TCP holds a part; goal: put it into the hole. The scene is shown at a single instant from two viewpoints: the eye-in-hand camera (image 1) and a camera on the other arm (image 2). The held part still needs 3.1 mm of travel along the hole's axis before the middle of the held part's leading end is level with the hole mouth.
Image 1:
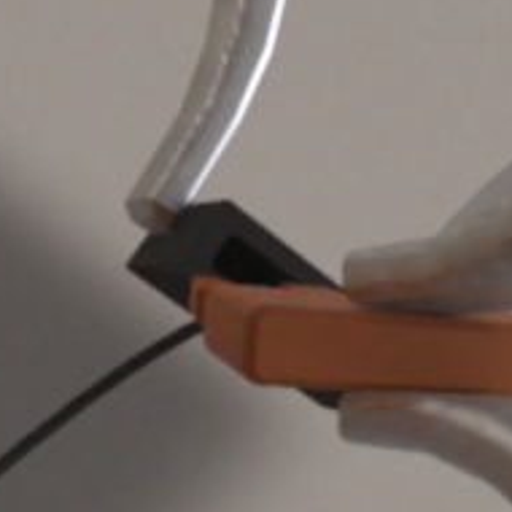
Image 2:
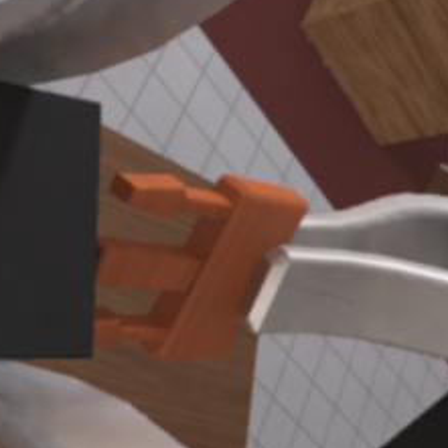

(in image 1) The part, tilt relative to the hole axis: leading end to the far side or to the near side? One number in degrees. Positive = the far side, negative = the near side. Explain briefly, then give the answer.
If it were straight, the part would be seen about 20° from end-on
It's seen about 17° from end-on
Its back end leans 20 - 17 = 3° to the near side, so its leading end points to the far side
=> 3
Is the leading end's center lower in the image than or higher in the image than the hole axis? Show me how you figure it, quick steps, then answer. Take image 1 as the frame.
Leading end at [300, 303], hole at [316, 320]
Gap along the axis ≈ 3.1 mm
Pushed straight in, it lands at [292, 302]
Its miss has a component of 15.1 px toward the top of the picture
Scale that way ≈ 7.31 px/mm
Offset = 15.1 / 7.31 = 2.1 mm
=> higher
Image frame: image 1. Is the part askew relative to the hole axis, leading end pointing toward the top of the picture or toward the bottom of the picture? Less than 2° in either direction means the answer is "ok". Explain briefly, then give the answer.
Leading end at [300, 303]
30 mm back along its center line: [374, 335]
If it were straight, that would be at [392, 313]
The difference has a component of 23.9 px toward the bottom of the picture
At about 8.94 px/mm, that's 23.9 / 8.94 = 2.7 mm
Its back end leans asin(2.7 / 30) = 5° that way, so its leading end points toward the top of the picture
=> up
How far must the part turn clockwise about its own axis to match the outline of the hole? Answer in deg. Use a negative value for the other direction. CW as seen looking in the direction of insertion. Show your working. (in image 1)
Across its leading end, its midline runs from [298, 321] to [301, 285]
Matched to the hole, that would run from [289, 317] to [310, 288]
So it's rolled about 32° counterclockwise
=> 32
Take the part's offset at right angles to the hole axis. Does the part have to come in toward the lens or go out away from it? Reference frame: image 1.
out
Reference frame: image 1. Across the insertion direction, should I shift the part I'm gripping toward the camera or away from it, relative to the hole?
I should shift it away from the camera.
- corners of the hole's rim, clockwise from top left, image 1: [231, 230], [413, 370], [392, 402], [207, 265]
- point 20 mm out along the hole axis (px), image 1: [374, 329]
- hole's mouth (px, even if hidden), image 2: [73, 231]
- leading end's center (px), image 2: [88, 259]
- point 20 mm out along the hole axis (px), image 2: [166, 240]
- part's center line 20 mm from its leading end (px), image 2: [170, 267]
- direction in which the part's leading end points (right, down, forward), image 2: [-0.72, -0.05, -0.69]
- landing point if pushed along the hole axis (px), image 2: [72, 258]
